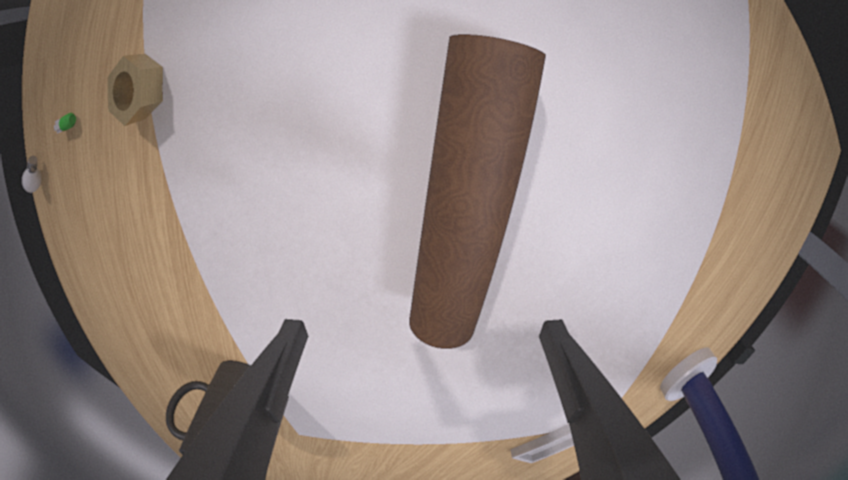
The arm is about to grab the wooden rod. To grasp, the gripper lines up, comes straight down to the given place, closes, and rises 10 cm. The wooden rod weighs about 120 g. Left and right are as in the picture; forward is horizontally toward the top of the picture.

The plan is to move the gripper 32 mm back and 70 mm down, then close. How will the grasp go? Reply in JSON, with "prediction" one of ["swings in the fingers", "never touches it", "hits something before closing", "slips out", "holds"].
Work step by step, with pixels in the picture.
Open fingertips: (356, 278) and (492, 278)
Their height above the table: 17 mm
Way in: clear.
The fingers overlap it by 24 mm from their tips.
Width at the pads: 42 mm
Once gripped, the pads press on it about 10° from head-on.
Weight: about 120 g
Center of mass: (467, 209), 44 mm horizontally from the middle of where it's gripped
The pads can hold that.
Answer: {"prediction": "holds"}

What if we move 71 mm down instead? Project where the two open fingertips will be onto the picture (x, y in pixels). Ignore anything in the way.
(349, 227) and (498, 227)

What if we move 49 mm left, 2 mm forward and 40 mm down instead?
(239, 255) and (397, 258)
